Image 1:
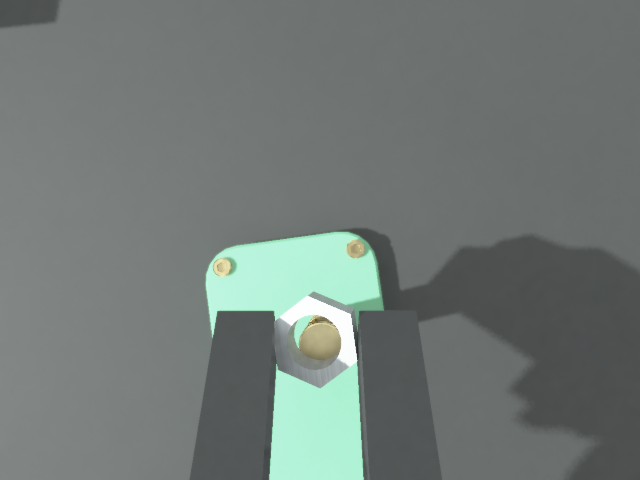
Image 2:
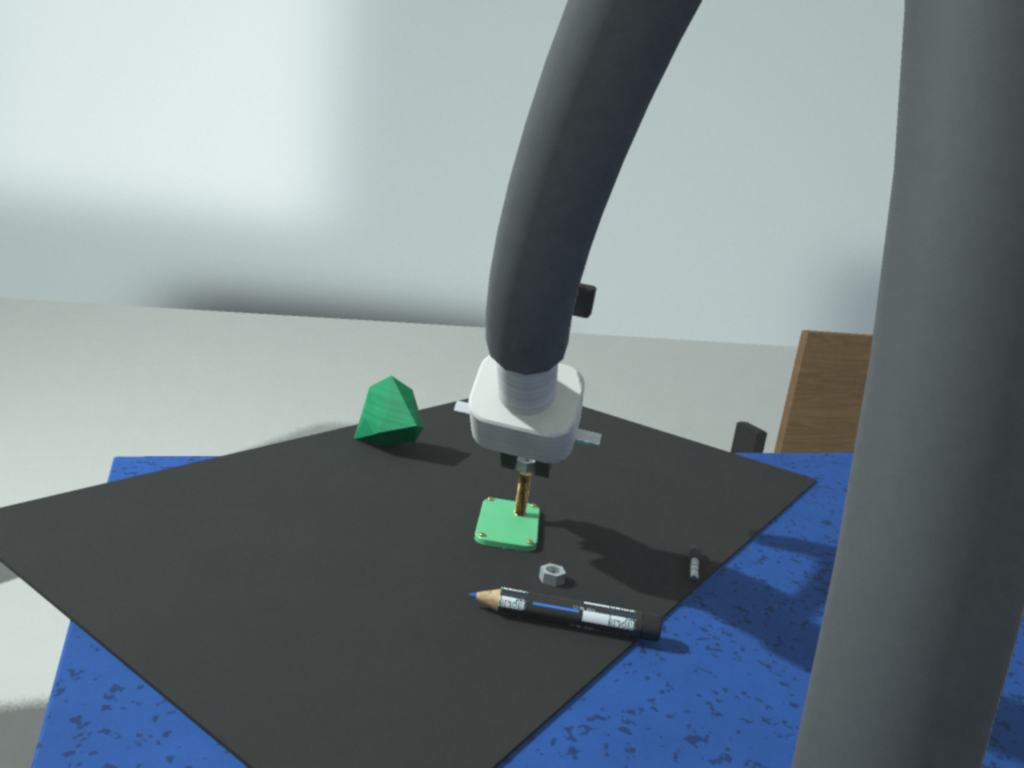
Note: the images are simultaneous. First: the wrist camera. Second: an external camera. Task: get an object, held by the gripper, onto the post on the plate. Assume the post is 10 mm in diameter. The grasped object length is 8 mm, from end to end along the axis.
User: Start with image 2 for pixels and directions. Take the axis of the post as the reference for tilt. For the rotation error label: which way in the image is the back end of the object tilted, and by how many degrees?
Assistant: Left, 6°
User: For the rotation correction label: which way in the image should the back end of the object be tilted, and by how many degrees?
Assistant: Right, 6°
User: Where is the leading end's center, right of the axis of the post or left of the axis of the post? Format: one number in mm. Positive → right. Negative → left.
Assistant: 0.2
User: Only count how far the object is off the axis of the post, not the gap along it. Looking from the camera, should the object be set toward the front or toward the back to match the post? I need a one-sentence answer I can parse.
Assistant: It should be set toward the front.
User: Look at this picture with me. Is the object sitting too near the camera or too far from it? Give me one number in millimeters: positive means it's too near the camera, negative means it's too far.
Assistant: -2.7 mm
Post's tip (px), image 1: (321, 345)
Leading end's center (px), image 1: (319, 334)
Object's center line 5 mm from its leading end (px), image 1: (316, 338)
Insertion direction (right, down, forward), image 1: [0.04, 0.04, 1.00]
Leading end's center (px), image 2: (526, 468)
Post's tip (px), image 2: (525, 473)
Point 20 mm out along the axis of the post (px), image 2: (529, 450)
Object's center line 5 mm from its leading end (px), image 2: (526, 463)
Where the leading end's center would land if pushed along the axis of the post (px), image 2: (526, 472)
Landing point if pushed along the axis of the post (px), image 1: (320, 332)
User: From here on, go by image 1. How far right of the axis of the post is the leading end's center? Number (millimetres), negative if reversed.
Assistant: -0.1
